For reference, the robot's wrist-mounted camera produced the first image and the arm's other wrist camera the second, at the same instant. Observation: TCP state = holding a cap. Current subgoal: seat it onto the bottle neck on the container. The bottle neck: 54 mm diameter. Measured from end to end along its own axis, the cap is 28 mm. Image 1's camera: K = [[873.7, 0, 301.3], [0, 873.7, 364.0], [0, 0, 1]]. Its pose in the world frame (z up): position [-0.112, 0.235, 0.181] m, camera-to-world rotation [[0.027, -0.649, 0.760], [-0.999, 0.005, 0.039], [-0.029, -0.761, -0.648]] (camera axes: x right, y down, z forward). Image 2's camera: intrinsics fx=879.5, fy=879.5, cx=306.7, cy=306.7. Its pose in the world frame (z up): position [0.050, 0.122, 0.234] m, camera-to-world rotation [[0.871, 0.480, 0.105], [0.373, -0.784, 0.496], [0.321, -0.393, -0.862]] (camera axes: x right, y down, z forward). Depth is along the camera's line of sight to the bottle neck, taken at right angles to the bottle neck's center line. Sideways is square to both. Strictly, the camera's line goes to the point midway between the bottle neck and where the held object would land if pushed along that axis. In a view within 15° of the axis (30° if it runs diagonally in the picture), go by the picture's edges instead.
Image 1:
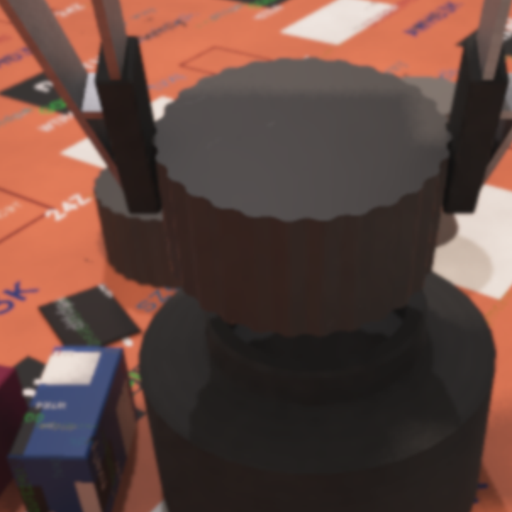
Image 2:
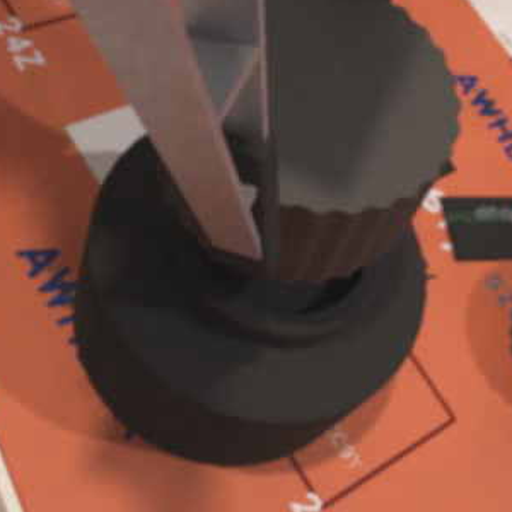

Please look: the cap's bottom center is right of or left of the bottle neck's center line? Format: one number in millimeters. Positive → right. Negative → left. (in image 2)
-6.2
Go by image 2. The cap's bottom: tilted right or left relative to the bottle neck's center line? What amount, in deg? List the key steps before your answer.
Bottom at [290, 165]
20 mm back along its center line: [309, 110]
If it were straight, that would be at [320, 113]
The difference has a component of 10.8 px left
At about 4.97 px/mm, that's 10.8 / 4.97 = 2.2 mm
Its rear end leans asin(2.2 / 20) = 6° that way, so its bottom points right
=> Right, 6°
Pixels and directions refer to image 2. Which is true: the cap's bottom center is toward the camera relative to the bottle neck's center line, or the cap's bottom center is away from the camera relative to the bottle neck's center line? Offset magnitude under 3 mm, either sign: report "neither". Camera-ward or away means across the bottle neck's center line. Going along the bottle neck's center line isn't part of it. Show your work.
Image 2: bottom at [290, 165], bottle neck at [282, 230]
Image 1: bottom at [301, 243], bottle neck at [315, 301]
Let g be the gap along the axis, d the offset away from image 2's camera, and s the offset to the right in image 2
s ≈ -6.2 mm
In image 2 it looks 13.0 mm out along the axis: 0.55 g + 0.83 d + 0.02 s = 13.0
In image 1 it looks 12.8 mm out along the axis: 0.81 g + 0.04 d + 0.59 s = 12.8
Solving: g = 20.2 mm, d = 2.4 mm
=> neither
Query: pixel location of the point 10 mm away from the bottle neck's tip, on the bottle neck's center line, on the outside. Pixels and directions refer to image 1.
[314, 266]
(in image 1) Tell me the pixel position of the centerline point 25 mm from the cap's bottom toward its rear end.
[301, 144]
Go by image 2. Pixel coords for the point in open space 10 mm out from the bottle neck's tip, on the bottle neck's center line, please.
[295, 210]
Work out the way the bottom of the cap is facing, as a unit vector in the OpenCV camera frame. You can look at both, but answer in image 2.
[-0.21, 0.42, 0.88]
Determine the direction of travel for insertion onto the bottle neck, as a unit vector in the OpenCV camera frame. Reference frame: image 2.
[-0.32, 0.39, 0.86]
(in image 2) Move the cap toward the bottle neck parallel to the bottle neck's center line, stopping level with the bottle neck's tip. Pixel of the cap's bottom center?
[264, 210]
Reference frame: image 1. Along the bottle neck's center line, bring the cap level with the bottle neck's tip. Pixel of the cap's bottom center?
[304, 316]
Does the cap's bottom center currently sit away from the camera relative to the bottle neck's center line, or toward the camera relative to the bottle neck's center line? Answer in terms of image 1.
Toward
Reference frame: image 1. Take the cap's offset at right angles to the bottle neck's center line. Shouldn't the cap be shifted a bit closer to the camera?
No
